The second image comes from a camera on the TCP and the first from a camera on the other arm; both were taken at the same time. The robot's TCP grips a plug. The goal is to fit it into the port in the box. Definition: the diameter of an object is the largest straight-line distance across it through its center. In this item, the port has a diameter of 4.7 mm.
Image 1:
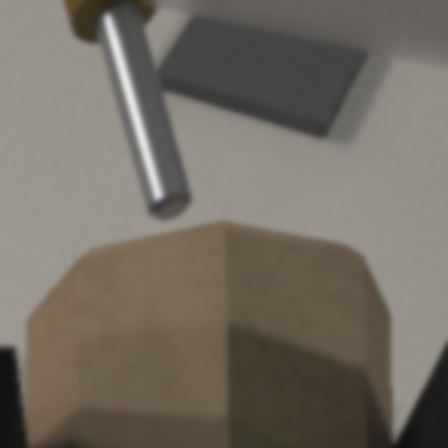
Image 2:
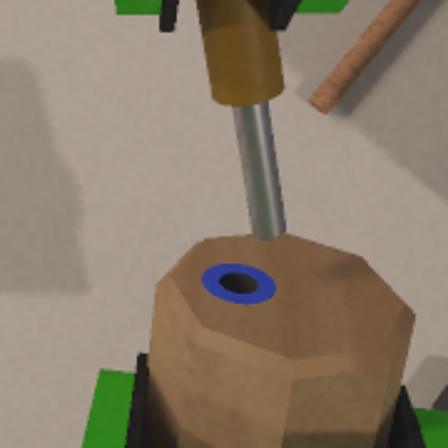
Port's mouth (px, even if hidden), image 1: (140, 301)
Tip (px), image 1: (171, 211)
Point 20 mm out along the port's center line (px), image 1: (139, 74)
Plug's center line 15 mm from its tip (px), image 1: (124, 46)
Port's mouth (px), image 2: (238, 283)
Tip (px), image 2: (269, 234)
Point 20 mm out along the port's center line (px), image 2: (260, 129)
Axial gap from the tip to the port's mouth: 7.4 mm
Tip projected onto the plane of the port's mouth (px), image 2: (261, 289)
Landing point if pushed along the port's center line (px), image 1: (172, 297)
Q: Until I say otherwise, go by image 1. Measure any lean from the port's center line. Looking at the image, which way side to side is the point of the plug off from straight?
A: Right
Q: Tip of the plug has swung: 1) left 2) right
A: 2
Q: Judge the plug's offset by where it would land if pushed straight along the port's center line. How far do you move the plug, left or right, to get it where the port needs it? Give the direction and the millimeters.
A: 2.7 mm left
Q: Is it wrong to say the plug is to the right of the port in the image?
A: No
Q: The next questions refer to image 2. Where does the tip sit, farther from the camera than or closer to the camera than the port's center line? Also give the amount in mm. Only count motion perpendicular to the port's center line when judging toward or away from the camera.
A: Closer, 0.4 mm
